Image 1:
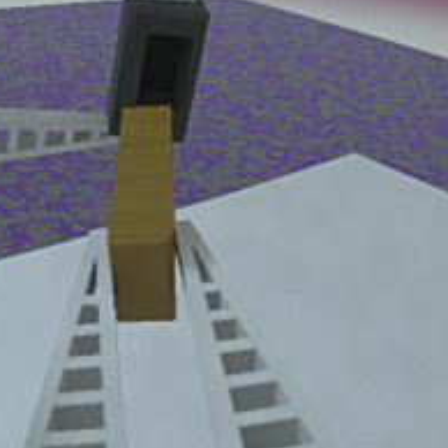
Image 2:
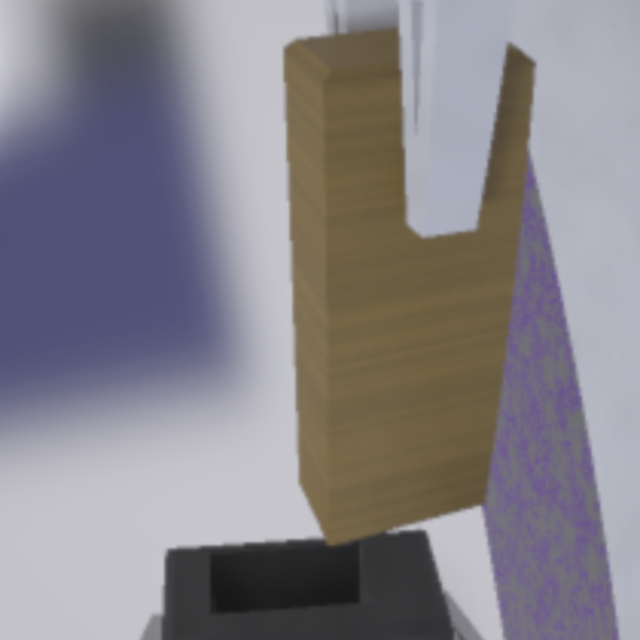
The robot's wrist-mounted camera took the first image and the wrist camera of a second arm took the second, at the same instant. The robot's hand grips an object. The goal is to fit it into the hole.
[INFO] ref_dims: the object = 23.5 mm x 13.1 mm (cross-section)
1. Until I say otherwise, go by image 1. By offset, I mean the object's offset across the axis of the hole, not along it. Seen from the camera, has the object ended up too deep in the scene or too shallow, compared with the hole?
Too deep
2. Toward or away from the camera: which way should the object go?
Toward the camera
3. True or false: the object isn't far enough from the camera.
False
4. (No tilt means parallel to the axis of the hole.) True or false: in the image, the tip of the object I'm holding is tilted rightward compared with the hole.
True
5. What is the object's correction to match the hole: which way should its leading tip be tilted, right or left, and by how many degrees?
Left, 6 degrees
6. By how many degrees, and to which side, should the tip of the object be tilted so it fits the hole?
6° to the left
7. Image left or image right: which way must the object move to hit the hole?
Image right
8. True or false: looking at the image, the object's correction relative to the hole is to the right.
True
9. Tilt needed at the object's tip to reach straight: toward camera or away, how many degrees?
Toward, 2°
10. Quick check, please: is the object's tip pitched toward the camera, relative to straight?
No
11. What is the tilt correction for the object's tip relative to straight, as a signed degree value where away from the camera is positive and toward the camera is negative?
-2°
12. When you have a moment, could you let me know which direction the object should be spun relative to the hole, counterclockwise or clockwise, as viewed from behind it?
Clockwise
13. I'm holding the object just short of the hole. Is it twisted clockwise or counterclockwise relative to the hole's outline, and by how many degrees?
Counterclockwise, 13 degrees.
